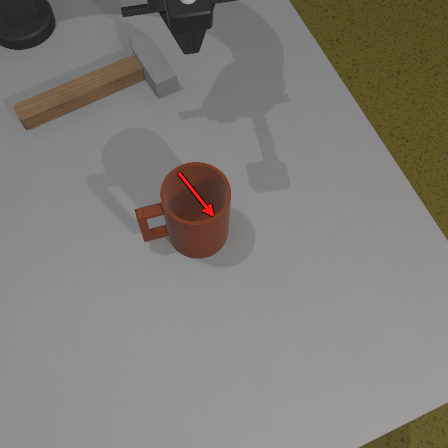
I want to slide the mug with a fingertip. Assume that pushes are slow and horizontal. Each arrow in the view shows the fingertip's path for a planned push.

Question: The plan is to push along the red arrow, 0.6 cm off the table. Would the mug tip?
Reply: No.
